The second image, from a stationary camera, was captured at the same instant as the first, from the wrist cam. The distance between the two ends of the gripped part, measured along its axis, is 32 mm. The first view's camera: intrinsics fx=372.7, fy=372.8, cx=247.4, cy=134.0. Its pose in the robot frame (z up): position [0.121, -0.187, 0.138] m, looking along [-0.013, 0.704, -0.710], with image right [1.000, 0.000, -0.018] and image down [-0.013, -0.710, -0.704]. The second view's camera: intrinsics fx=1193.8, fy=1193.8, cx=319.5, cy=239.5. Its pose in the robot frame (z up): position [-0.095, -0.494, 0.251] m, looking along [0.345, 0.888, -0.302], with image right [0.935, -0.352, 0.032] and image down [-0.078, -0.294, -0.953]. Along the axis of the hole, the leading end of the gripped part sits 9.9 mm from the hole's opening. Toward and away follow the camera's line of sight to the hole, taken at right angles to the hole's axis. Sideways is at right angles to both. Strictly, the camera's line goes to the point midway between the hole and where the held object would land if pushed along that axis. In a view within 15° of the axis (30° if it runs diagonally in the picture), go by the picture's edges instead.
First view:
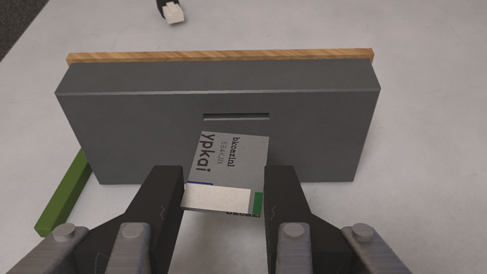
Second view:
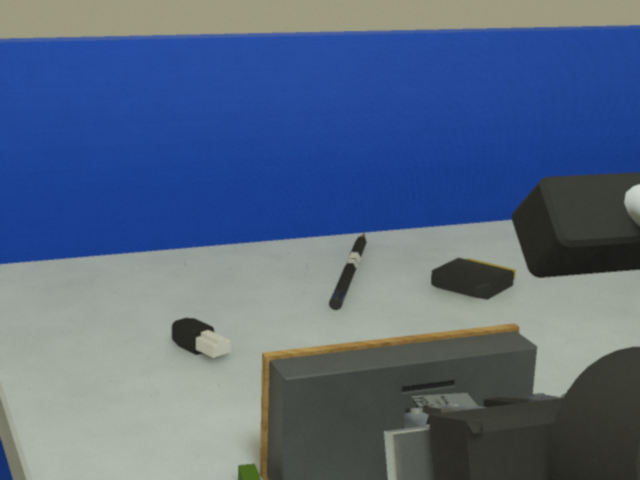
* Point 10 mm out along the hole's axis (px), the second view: (439, 396)
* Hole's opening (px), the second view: (429, 386)
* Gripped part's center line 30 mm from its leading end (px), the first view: (221, 206)
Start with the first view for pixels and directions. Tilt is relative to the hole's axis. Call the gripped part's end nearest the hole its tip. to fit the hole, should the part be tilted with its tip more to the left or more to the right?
left
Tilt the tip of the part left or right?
Left
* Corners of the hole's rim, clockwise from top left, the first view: (203, 114), (269, 113), (268, 118), (204, 119)
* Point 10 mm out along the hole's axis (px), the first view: (235, 135)
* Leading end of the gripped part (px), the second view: (439, 396)
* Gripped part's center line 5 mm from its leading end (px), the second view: (443, 401)
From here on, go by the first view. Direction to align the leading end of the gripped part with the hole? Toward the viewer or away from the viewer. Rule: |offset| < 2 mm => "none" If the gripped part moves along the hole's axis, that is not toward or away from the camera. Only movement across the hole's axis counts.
none
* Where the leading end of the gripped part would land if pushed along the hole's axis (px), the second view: (428, 386)
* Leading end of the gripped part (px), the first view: (235, 135)
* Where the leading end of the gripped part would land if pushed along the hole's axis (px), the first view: (236, 116)
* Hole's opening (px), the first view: (236, 116)
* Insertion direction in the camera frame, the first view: [0.00, -0.71, 0.70]
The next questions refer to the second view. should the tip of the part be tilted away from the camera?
no
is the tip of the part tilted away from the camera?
yes
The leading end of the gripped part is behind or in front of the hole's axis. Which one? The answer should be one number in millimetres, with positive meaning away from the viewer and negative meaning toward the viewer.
0
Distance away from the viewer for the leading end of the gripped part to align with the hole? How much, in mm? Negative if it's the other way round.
0
